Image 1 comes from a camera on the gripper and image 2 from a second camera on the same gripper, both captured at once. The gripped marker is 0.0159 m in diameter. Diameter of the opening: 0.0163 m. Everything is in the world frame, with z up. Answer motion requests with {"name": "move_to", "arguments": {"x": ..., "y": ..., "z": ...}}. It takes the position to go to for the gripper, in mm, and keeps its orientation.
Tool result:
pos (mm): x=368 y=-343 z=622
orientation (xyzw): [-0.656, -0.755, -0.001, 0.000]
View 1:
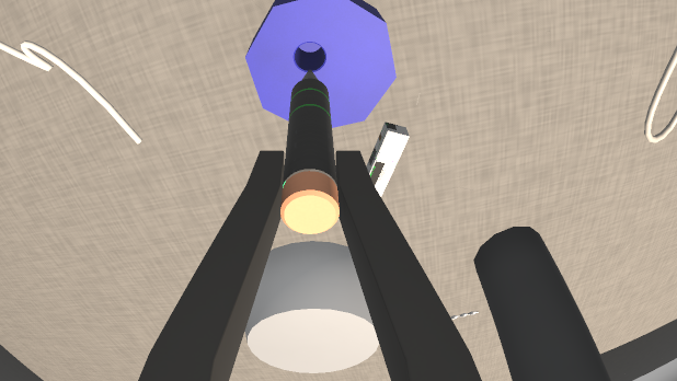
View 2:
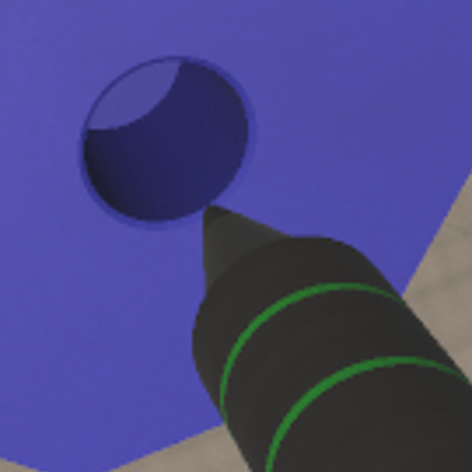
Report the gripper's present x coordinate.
368
